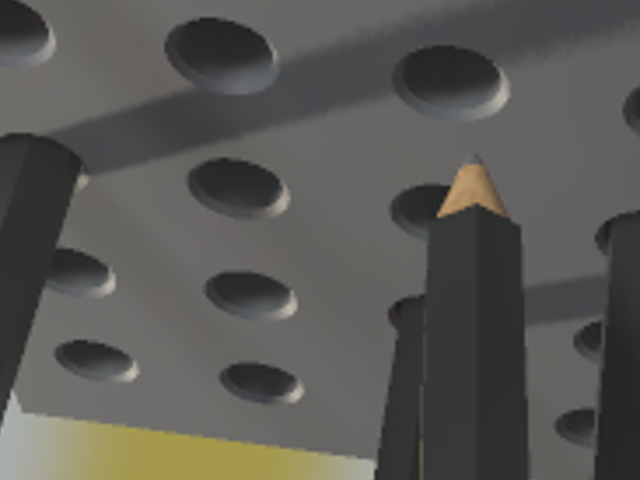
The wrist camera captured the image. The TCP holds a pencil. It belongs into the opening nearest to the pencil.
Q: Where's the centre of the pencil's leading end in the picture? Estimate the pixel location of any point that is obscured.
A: [473, 154]
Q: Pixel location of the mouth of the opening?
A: [450, 84]
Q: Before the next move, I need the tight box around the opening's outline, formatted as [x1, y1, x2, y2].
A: [401, 51, 500, 116]
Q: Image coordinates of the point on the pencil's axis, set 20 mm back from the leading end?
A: [473, 286]
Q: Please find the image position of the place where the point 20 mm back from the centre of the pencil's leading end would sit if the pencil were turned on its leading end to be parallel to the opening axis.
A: [449, 318]
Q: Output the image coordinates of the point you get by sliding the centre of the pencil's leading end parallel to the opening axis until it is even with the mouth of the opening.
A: [483, 86]
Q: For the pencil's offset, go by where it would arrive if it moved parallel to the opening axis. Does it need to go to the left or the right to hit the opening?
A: left
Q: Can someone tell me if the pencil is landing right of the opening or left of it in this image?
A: It's landing right of it.
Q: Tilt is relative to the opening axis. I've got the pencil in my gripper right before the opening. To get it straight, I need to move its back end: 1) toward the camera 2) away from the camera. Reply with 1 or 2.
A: 2
